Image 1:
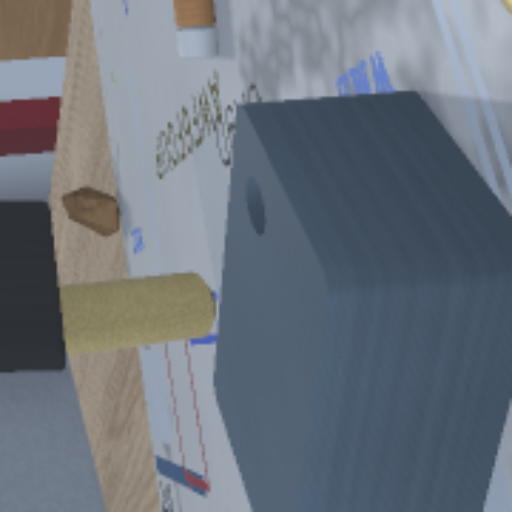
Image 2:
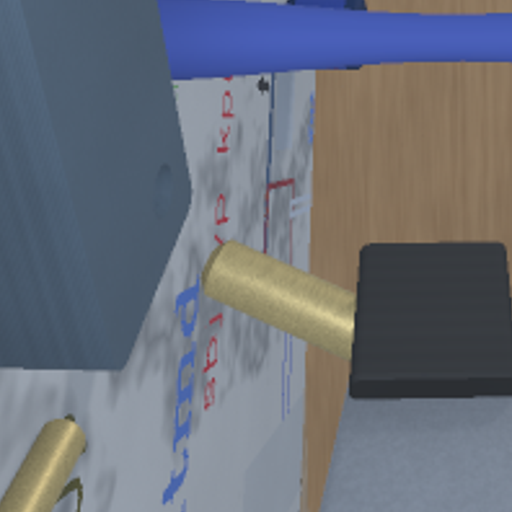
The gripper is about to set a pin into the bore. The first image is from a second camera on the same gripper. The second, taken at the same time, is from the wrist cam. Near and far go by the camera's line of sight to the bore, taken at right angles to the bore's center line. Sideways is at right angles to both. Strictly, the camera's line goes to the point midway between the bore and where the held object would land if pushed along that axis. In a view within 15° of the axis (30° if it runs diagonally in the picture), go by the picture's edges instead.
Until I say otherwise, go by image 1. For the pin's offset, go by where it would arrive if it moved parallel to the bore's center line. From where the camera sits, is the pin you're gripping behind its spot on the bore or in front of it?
In front

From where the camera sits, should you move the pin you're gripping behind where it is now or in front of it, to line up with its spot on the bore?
Behind

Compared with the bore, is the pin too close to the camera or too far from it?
Too close

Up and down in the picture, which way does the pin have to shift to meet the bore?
Up

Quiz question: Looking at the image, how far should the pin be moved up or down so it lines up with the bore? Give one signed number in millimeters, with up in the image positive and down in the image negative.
+12.9 mm

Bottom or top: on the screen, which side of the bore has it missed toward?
bottom

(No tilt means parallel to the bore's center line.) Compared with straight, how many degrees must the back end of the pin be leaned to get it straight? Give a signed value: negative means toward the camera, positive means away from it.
+21°
